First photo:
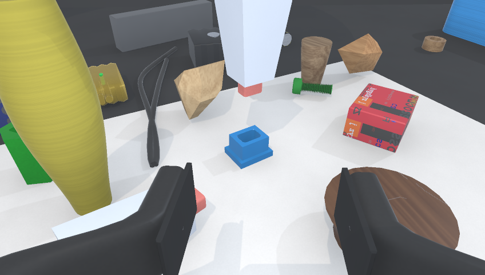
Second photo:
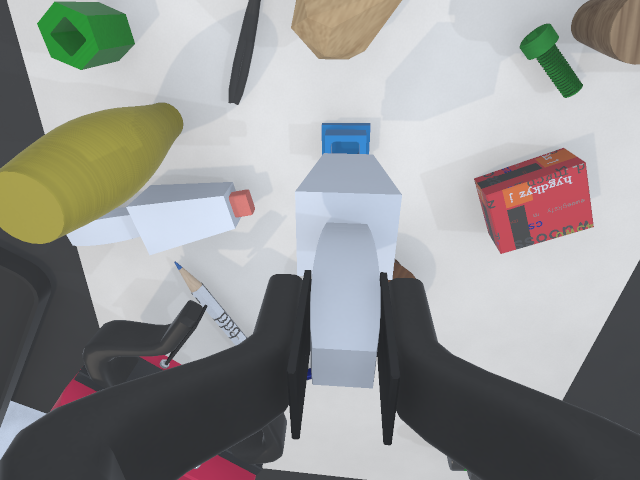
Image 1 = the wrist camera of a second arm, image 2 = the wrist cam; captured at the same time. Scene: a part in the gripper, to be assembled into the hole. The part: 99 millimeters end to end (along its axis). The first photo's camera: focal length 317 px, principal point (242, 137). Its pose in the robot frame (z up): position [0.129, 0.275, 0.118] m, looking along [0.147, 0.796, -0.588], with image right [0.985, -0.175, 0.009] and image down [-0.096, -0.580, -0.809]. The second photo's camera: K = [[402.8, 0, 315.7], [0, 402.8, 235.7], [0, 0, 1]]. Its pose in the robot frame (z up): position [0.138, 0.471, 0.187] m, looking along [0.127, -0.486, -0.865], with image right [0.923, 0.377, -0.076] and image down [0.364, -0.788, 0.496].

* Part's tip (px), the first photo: (249, 92)
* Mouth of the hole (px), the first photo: (248, 135)
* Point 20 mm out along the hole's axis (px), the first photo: (249, 104)
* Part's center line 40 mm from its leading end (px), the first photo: (251, 12)
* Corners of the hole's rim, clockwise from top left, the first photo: (235, 135), (253, 128), (262, 135), (243, 142)
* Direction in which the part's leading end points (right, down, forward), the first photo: [-0.01, 0.81, 0.58]
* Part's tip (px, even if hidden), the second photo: (347, 168)
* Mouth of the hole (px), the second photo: (345, 151)
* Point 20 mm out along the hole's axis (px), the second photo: (344, 167)
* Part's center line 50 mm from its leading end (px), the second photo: (346, 231)
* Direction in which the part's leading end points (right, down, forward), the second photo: [0.08, -0.49, 0.87]
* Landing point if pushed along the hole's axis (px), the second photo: (348, 147)
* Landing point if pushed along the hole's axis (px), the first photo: (248, 133)
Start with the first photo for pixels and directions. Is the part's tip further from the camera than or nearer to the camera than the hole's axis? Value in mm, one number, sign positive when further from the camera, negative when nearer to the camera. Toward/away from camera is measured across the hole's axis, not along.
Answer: +2.3
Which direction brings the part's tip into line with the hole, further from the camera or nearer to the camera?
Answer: Nearer
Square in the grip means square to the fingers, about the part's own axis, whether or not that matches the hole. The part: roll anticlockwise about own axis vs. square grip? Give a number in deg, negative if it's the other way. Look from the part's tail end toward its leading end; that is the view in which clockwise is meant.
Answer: -1
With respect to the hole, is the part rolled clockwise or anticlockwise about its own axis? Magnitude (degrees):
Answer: Clockwise, 1 deg
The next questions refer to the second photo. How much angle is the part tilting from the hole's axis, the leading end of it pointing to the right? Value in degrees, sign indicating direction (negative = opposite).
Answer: 0
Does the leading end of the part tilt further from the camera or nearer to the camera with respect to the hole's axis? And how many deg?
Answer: 0 deg
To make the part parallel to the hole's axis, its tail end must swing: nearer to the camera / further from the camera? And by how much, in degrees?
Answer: 0 deg
